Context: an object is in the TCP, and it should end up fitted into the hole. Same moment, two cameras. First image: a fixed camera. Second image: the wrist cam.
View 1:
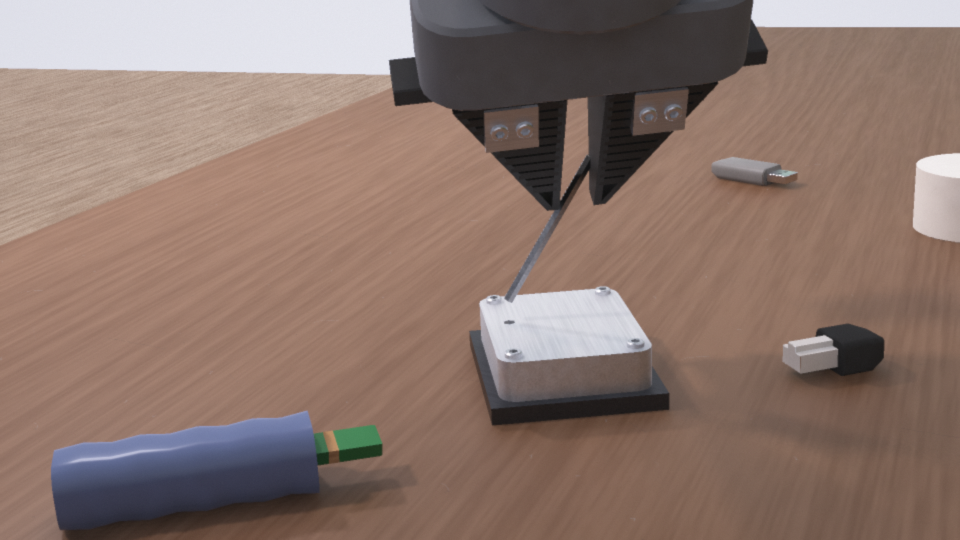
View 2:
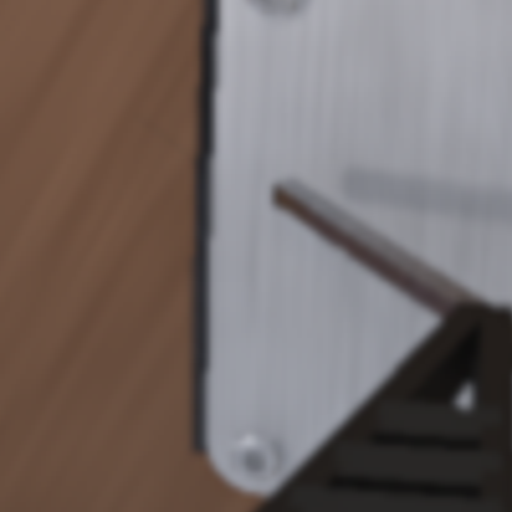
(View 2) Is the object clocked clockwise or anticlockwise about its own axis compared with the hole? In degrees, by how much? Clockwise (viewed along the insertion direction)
Unclear from this view: probably between 19° clockwise and 17° anticlockwise. A closer look or another angle would help.

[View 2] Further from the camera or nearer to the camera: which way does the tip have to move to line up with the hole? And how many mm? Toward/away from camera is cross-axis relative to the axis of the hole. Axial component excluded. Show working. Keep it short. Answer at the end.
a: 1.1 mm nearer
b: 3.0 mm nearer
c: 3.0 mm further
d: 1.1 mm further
View 2: tip at (288, 194), hole at (289, 197)
View 1: tip at (507, 300), hole at (509, 322)
Let g be the gap along the axis, d the offset away from view 2's camera, and s the offset to the right in view 2
s ≈ -0.2 mm
In view 2 it looks -0.3 mm out along the axis: 0.35 g + 0.94 d = -0.3
In view 1 it looks 7.8 mm out along the axis: 0.94 g - 0.35 d - 0.01 s = 7.8
Solving: g = 7.2 mm, d = -3.0 mm
=> c

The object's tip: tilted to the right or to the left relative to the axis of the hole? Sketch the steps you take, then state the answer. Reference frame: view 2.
Tip at (288, 194)
20 mm back along its center line: (394, 265)
If it were straight, that would be at (273, 272)
The difference has a component of 119.2 px to the right
At about 11.39 px/mm, that's 119.2 / 11.39 = 10.5 mm
Its rear end leans asin(10.5 / 20) = 32° that way, so its tip points to the left
=> Left
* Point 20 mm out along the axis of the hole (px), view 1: (507, 268)
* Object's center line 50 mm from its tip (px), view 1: (578, 178)
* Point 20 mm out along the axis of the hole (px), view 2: (276, 270)
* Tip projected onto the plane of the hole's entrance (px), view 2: (292, 171)
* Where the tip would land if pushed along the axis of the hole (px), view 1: (508, 319)

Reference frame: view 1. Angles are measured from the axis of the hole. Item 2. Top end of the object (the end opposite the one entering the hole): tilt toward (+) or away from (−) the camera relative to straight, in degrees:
-4°

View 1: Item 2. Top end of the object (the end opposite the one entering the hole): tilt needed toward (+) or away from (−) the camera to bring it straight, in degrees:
4°
